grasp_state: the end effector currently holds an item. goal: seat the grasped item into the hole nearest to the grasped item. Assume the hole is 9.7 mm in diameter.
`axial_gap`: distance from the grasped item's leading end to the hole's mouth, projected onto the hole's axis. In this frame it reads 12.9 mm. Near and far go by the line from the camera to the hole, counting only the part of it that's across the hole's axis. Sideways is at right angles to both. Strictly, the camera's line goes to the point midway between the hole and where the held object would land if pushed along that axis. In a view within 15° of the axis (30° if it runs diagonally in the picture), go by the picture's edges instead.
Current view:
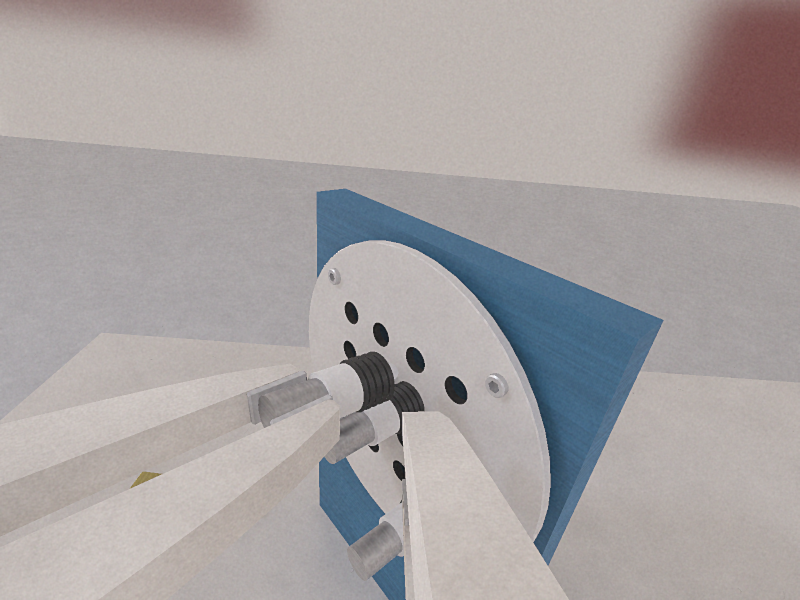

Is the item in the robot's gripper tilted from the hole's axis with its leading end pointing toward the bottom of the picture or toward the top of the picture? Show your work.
Leading end at (393,370)
30 mm back along its center line: (312,400)
If it were straight, that would be at (311,408)
The difference has a component of 7.1 px toward the top of the picture
At about 3.65 px/mm, that's 7.1 / 3.65 = 1.9 mm
Its tail end leans asin(1.9 / 30) = 4° that way, so its leading end points toward the bottom of the picture
Answer: down

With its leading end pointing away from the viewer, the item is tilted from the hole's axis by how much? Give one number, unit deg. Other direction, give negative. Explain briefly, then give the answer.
Leading end at (393,370)
30 mm back along its center line: (312,400)
If it were straight, that would be at (311,408)
The difference has a component of 2.8 px toward the viewer
At about 1.37 px/mm, that's 2.8 / 1.37 = 2.0 mm
Its tail end leans asin(2.0 / 30) = 4° that way, so its leading end points away from the viewer
Answer: 4

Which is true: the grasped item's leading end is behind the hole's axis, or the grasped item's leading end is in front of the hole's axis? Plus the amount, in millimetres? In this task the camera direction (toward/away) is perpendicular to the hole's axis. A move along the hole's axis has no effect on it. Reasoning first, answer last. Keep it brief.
Leading end at (393,370), hole at (415,360)
Gap along the axis ≈ 12.9 mm
Pushed straight in, it lands at (422,357)
Its miss has a component of 8.0 px toward the viewer
Scale that way ≈ 1.75 px/mm
Offset = 8.0 / 1.75 = 4.6 mm
Answer: in front, 4.6 mm
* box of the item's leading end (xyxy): [389, 364, 398, 377]
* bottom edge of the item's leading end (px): (396,376)
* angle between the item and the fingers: 5°
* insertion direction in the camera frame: [0.76, -0.26, 0.60]
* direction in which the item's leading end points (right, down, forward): [0.75, -0.18, 0.64]
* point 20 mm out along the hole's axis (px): (369,381)
